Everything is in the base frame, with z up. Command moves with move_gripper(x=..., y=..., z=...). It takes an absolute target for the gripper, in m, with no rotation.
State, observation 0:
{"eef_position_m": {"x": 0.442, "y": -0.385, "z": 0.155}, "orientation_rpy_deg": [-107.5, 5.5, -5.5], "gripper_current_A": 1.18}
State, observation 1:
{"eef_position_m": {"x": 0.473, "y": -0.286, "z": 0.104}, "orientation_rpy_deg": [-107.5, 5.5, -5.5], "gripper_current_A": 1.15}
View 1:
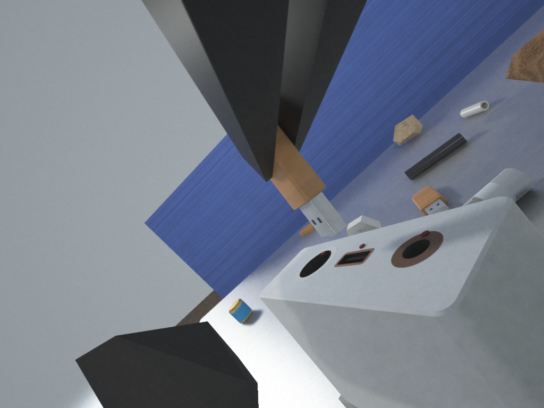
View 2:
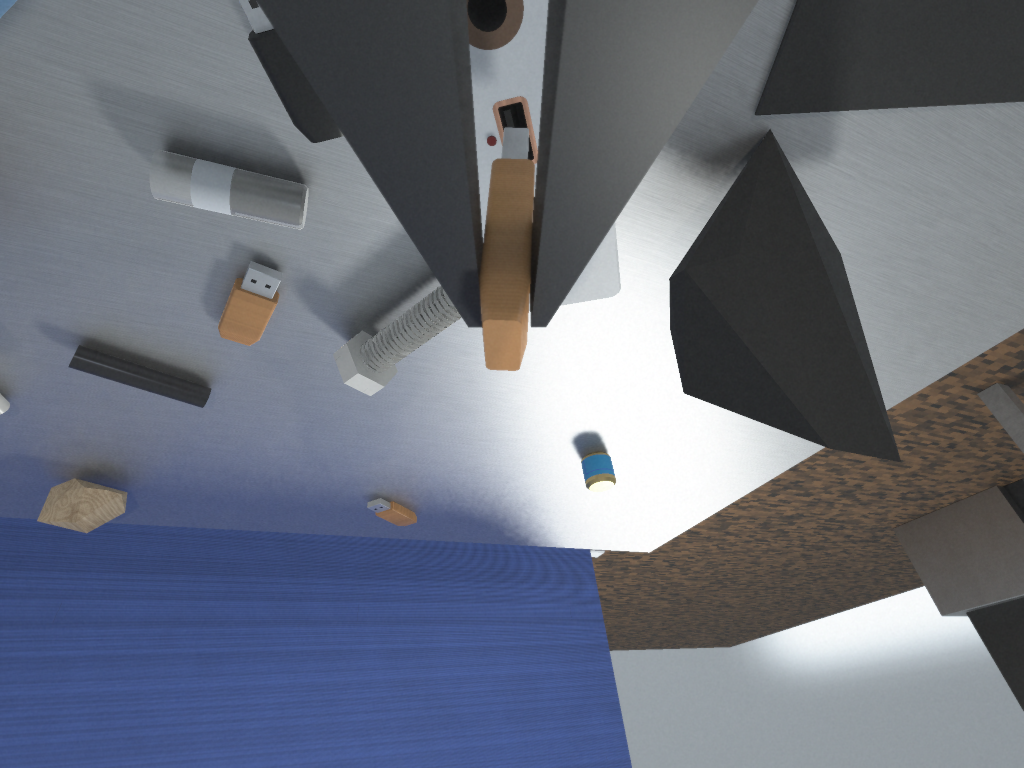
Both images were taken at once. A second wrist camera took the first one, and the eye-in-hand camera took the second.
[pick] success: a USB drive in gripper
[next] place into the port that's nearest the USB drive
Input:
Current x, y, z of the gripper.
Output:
{"x": 0.473, "y": -0.286, "z": 0.104}

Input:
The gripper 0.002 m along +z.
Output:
move_gripper(x=0.473, y=-0.286, z=0.106)

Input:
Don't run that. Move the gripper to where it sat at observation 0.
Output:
move_gripper(x=0.442, y=-0.385, z=0.155)

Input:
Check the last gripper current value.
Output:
1.15 A
